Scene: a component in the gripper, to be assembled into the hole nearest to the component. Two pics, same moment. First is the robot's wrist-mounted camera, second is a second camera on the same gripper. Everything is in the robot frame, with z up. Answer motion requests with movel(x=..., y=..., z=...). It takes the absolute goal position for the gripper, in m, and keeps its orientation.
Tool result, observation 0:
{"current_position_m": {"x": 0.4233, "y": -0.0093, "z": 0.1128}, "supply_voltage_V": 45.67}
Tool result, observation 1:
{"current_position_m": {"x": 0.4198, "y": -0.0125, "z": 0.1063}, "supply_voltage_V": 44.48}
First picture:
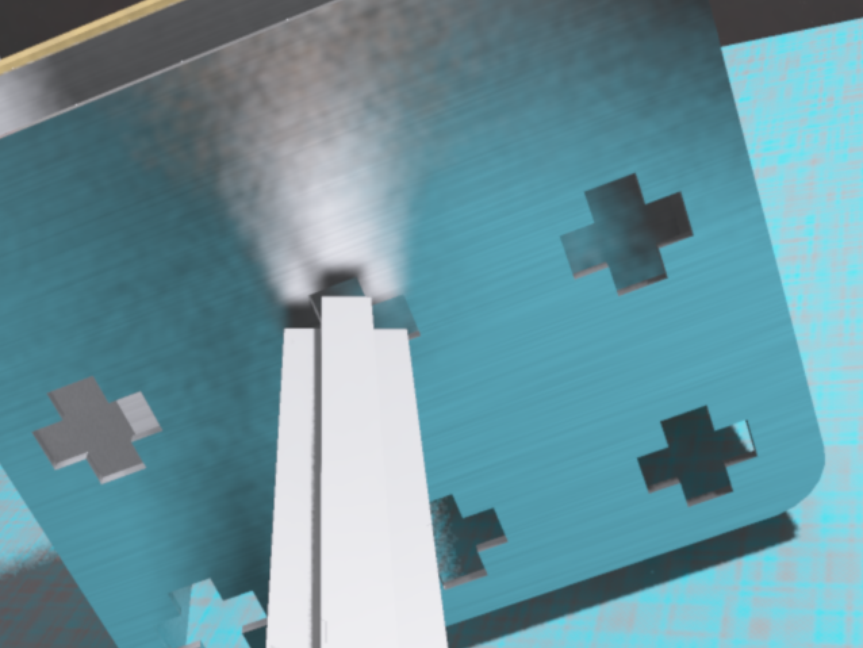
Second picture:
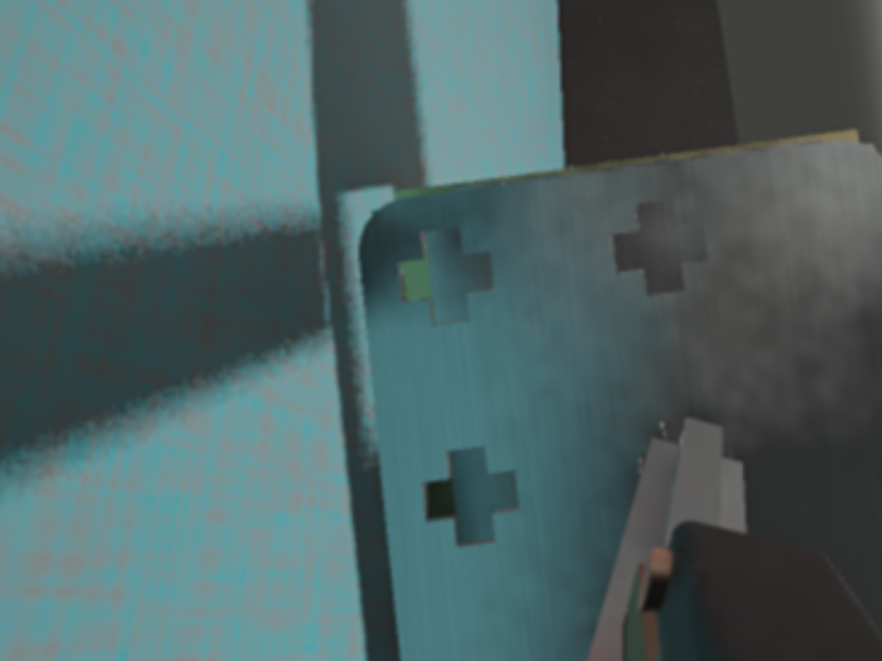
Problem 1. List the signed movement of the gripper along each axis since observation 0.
{"x": -0.0035, "y": -0.0032, "z": -0.0065}
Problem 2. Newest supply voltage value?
44.48 V
